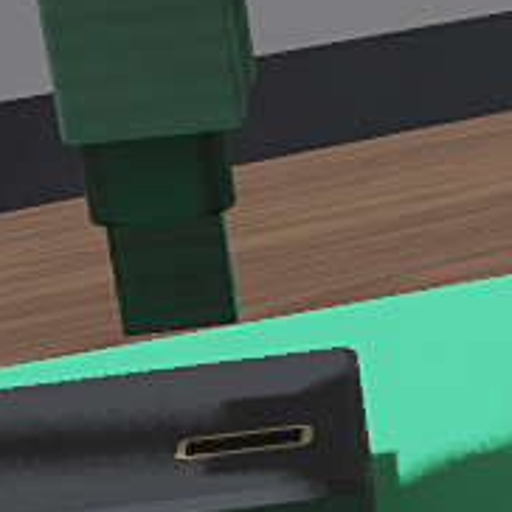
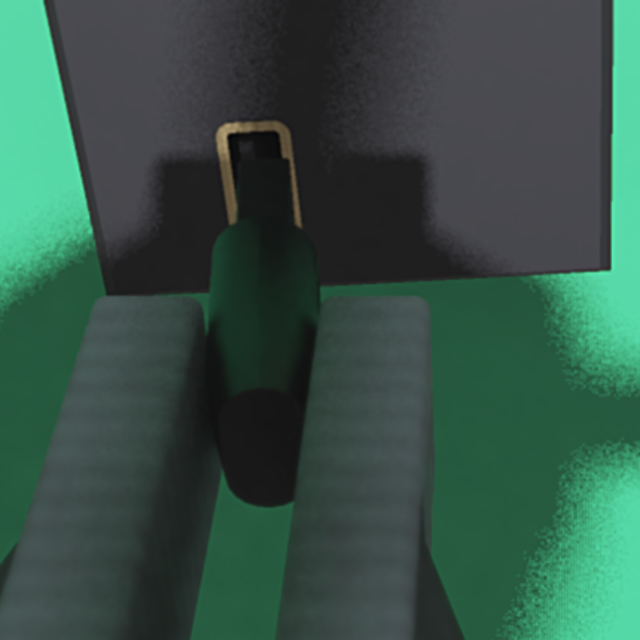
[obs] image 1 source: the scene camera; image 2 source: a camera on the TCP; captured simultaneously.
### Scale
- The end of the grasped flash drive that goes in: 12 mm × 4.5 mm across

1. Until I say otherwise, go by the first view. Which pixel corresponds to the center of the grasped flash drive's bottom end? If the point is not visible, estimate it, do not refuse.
(182, 326)
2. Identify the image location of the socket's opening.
(244, 442)
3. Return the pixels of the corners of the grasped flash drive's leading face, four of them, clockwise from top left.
(128, 328), (240, 314), (237, 324), (123, 337)
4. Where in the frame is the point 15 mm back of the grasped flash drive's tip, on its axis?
(159, 187)
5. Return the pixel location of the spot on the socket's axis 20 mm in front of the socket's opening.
(216, 263)
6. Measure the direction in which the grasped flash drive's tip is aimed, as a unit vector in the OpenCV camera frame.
[0.10, 0.95, 0.30]
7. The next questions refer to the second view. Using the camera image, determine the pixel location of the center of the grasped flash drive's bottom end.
(269, 216)
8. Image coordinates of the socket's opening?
(260, 188)
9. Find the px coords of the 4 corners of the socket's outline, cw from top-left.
(225, 132), (279, 129), (293, 242), (242, 244)
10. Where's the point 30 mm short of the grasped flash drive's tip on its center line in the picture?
(266, 421)
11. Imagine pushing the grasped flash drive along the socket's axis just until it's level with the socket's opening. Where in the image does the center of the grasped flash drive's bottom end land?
(277, 144)
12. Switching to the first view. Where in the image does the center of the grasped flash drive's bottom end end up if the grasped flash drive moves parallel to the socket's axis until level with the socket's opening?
(201, 441)
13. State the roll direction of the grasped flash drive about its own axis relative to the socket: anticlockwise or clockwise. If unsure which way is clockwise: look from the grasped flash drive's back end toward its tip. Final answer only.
clockwise
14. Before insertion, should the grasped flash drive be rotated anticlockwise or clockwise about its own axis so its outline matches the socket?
anticlockwise
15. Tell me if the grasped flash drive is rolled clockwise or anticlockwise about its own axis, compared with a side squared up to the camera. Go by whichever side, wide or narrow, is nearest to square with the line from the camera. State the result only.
clockwise
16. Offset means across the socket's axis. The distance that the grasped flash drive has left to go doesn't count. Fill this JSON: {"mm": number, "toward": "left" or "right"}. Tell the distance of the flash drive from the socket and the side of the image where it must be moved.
{"mm": 5, "toward": "right"}
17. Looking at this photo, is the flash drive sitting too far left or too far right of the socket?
It's sitting too far left.
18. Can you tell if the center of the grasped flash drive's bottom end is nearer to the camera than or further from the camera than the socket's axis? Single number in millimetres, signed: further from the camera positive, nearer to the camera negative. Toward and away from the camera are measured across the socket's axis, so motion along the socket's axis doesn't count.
3
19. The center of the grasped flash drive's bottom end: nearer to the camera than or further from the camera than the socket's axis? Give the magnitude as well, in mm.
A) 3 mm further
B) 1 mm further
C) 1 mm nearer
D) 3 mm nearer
A
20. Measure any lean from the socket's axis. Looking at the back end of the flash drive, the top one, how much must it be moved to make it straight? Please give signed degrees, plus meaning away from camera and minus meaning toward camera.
-3°
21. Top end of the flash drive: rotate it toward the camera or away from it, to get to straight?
Toward
